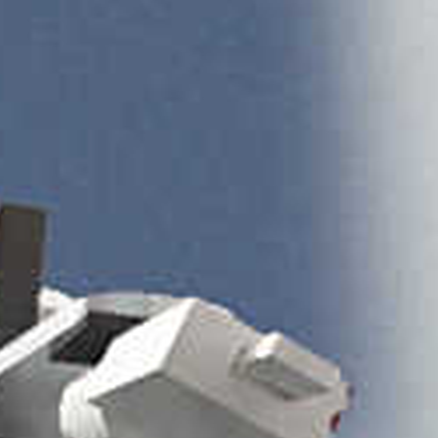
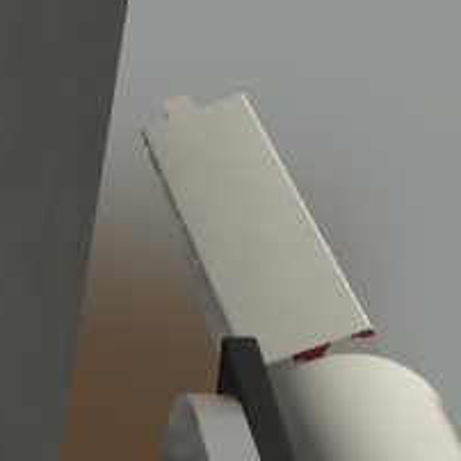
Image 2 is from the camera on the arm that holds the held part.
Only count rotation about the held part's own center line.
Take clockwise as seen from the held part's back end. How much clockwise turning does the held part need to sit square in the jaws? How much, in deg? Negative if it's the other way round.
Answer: 21
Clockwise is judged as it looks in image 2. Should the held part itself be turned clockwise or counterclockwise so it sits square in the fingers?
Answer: Clockwise
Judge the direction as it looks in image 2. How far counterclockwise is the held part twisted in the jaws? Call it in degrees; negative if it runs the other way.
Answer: 21
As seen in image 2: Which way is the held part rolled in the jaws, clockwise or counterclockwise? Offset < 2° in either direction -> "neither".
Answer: Counterclockwise
